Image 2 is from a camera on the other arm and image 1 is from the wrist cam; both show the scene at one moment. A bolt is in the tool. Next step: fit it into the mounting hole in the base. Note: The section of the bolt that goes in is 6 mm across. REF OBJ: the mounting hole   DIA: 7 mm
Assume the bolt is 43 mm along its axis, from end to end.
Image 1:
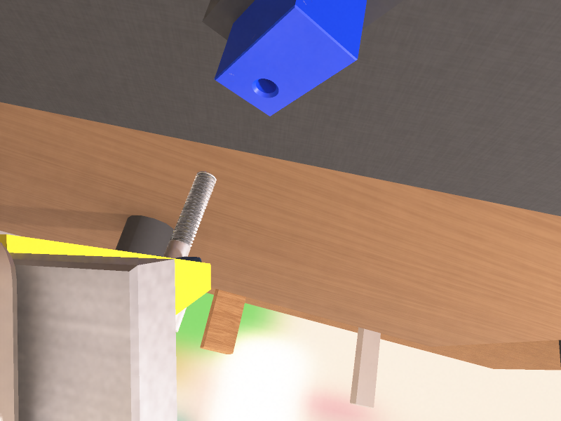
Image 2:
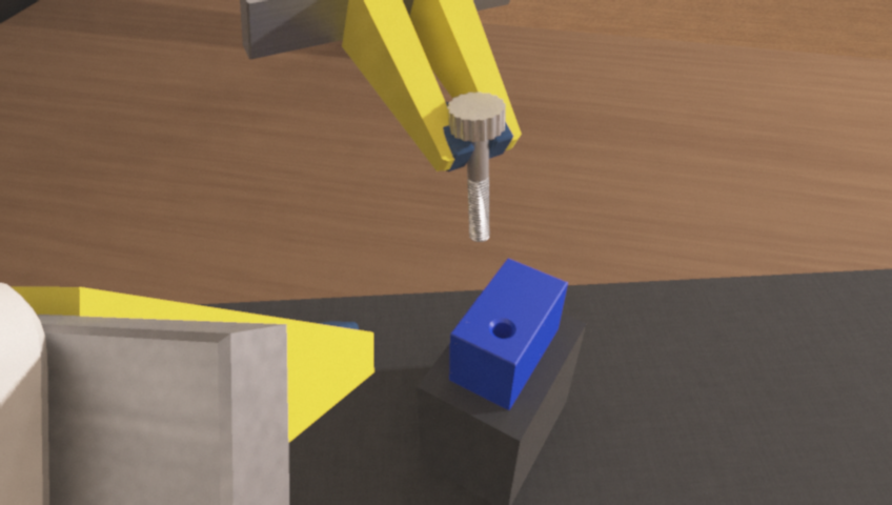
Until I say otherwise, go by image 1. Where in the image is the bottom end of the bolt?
(206, 176)
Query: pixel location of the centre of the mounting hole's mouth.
(265, 88)
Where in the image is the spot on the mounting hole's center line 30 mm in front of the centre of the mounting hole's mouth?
(244, 164)
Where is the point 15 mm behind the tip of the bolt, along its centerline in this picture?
(188, 222)
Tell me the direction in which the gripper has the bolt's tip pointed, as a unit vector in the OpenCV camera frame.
[0.25, -0.86, 0.44]
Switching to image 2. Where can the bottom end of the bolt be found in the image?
(479, 236)
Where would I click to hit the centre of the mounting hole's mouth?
(502, 328)
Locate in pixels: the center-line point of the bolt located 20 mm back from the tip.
(478, 180)
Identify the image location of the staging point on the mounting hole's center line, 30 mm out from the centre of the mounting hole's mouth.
(509, 265)
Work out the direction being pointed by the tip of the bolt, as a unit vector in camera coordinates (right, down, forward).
[0.05, 0.74, 0.67]
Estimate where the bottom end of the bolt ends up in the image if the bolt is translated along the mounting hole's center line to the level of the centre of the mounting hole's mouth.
(474, 320)
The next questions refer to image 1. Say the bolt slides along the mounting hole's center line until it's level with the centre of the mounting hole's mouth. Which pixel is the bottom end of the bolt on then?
(238, 74)
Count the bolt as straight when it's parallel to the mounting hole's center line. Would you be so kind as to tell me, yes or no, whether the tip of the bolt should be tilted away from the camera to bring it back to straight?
No
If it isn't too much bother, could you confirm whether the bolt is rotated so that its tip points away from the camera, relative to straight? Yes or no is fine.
Yes
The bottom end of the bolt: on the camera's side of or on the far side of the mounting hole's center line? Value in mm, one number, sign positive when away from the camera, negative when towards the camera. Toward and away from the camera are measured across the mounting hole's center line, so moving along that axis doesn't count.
-2.4
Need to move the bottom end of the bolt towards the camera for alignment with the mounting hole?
no
